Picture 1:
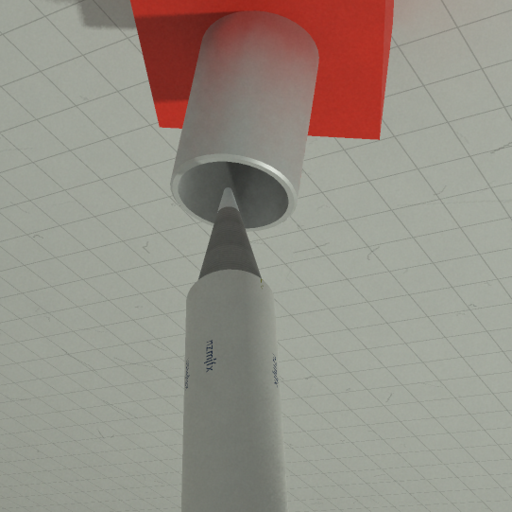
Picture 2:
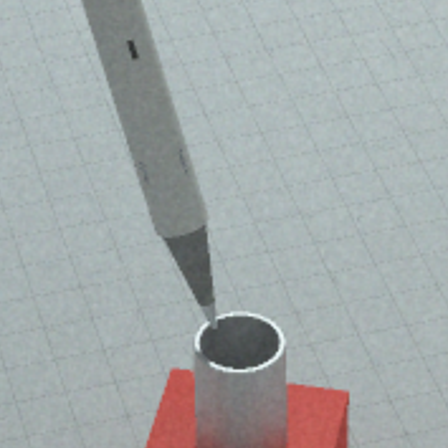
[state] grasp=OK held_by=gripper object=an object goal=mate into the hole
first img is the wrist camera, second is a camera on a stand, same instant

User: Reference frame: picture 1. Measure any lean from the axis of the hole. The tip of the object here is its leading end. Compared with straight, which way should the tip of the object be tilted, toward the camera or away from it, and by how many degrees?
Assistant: Toward the camera, 20°
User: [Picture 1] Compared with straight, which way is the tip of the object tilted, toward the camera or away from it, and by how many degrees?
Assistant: Away from the camera, 20°
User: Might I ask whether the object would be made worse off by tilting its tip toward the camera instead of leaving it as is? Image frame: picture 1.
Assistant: No
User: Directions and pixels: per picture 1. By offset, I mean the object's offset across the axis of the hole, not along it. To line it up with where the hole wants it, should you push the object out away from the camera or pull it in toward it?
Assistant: Push out
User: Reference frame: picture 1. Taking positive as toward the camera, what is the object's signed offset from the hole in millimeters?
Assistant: +5 mm
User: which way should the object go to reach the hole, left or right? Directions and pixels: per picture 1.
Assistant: right
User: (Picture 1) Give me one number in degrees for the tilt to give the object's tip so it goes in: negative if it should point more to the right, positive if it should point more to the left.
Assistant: -7°
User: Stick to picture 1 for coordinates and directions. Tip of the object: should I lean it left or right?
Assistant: Right.
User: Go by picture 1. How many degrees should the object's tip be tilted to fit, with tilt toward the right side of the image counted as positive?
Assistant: 7°
